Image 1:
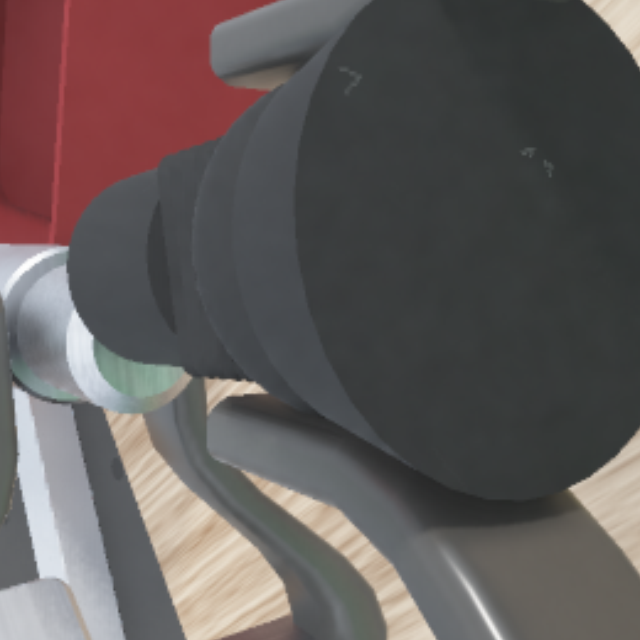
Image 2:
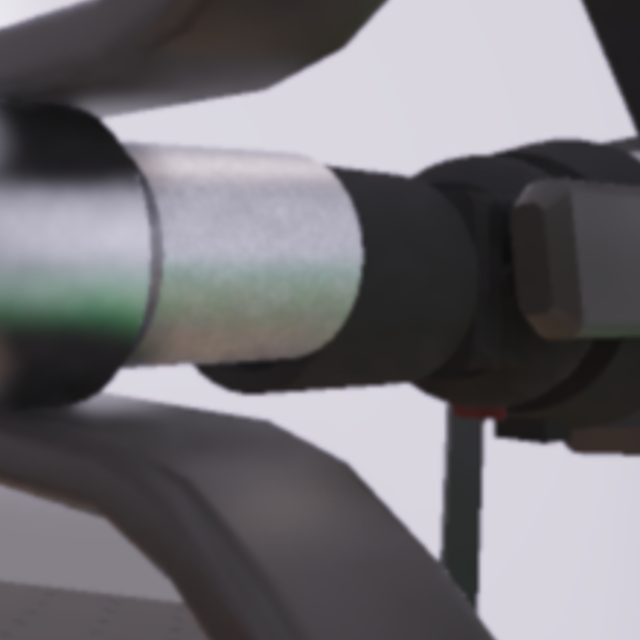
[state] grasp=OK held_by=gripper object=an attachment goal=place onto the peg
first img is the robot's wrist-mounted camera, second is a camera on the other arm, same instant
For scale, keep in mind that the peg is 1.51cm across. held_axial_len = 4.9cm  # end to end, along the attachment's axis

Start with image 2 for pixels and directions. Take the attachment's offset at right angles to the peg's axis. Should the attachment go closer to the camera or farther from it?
Closer
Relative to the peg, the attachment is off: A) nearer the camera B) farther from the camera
B
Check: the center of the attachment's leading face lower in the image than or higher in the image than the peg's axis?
lower
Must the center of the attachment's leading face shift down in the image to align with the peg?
no
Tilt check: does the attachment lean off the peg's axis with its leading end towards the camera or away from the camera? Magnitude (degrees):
towards, 5°
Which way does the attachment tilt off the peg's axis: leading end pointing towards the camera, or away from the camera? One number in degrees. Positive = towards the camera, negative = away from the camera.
5
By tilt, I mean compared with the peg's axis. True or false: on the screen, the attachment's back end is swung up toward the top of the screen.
False
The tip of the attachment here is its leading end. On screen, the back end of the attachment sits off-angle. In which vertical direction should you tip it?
Up
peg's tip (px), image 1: [145, 342]
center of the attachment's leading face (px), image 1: [157, 268]
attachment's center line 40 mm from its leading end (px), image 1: [415, 236]
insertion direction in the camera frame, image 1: [-0.51, 0.01, 0.86]
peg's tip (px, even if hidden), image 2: [301, 254]
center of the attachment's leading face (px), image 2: [242, 275]
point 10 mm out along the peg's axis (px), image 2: [390, 254]
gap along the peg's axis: 1 mm
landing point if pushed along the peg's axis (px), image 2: [233, 275]
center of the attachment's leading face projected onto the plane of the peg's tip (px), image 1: [153, 268]
